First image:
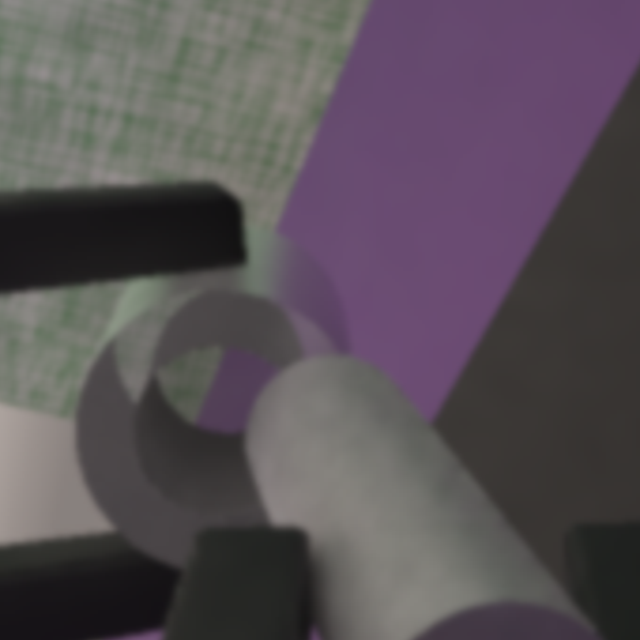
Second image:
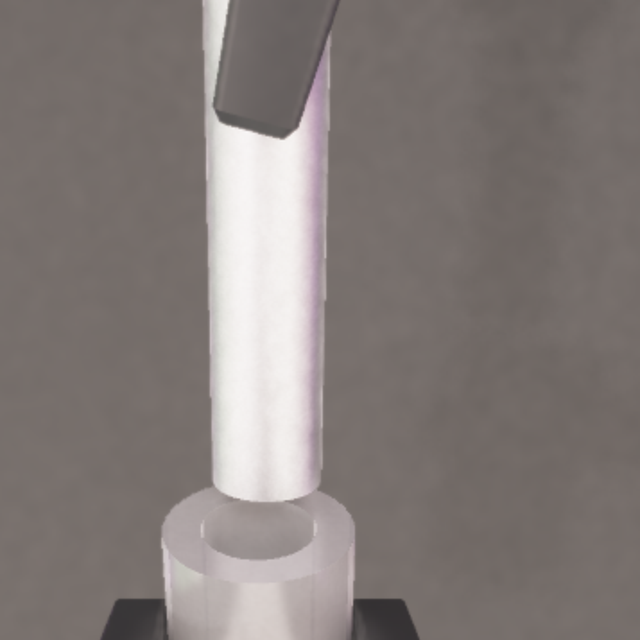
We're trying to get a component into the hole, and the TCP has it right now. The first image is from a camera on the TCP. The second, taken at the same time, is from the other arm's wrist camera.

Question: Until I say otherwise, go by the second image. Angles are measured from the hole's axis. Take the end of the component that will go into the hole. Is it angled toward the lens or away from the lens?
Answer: Toward the lens

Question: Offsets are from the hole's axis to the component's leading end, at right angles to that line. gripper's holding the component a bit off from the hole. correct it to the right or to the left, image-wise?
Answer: to the left

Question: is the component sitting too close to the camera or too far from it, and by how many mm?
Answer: too far from the camera, 8.1 mm

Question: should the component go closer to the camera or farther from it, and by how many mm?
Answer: closer to the camera, 8.1 mm
